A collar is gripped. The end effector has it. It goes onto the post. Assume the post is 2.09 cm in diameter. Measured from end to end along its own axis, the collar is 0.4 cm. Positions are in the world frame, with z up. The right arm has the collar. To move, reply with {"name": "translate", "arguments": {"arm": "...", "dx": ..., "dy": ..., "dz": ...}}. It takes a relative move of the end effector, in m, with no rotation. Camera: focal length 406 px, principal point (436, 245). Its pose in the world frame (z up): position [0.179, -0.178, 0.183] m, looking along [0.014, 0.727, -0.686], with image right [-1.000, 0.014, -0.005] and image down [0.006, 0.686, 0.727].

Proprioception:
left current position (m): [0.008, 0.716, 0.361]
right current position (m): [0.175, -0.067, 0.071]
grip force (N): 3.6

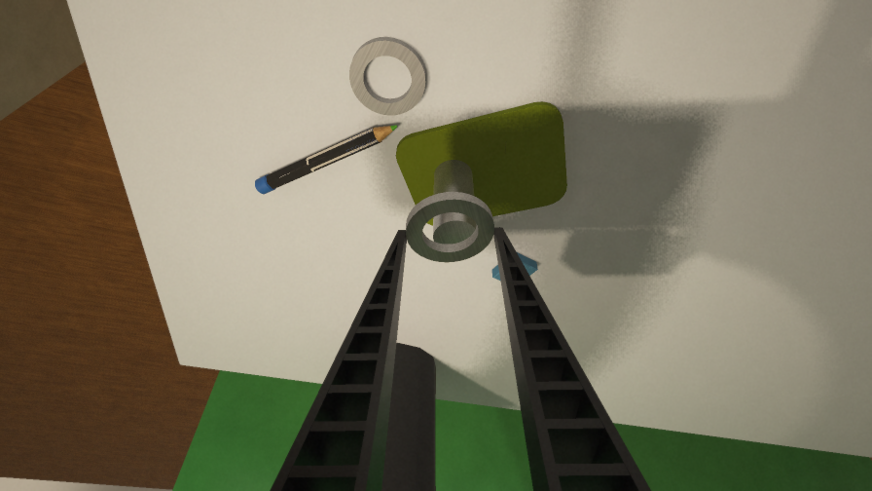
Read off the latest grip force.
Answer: 3.6 N

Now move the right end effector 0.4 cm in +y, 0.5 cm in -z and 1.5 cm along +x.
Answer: {"name": "translate", "arguments": {"arm": "right", "dx": 0.015, "dy": 0.004, "dz": -0.005}}
